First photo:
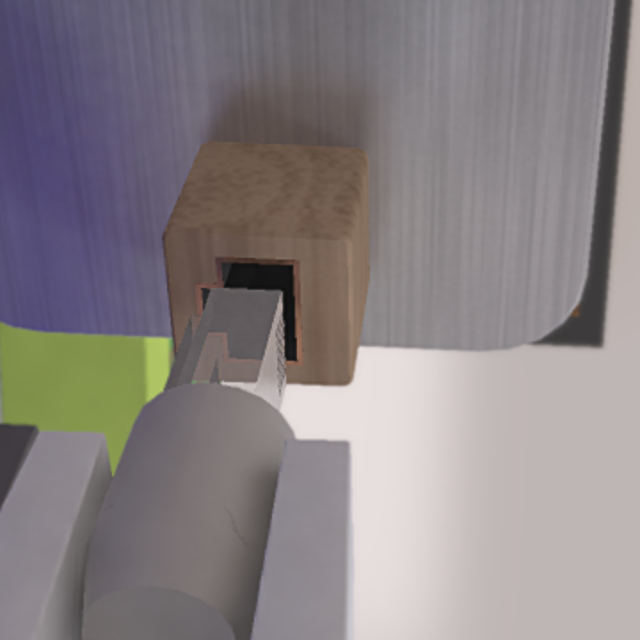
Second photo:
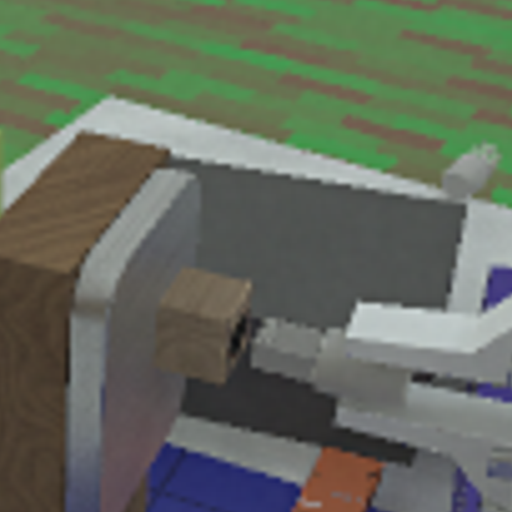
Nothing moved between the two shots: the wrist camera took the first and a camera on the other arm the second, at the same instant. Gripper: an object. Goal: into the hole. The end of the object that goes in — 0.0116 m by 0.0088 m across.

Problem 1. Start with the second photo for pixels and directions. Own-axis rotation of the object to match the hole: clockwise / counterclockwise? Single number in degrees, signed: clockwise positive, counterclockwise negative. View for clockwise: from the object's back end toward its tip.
0
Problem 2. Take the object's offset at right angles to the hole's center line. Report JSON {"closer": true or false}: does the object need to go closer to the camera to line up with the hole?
{"closer": false}
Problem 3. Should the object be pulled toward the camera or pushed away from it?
pushed
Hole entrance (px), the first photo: [260, 312]
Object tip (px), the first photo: [250, 336]
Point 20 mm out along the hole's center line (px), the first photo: [220, 456]
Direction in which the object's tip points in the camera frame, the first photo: [0.04, -0.48, 0.88]
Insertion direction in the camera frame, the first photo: [0.04, -0.48, 0.88]
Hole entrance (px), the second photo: [238, 333]
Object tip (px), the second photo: [258, 341]
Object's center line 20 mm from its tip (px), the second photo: [343, 363]
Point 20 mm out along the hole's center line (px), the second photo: [322, 355]
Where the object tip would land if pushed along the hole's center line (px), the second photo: [237, 336]
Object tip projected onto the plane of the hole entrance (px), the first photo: [259, 304]
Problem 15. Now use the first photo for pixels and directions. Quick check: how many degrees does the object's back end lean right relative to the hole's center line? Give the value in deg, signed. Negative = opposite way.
0
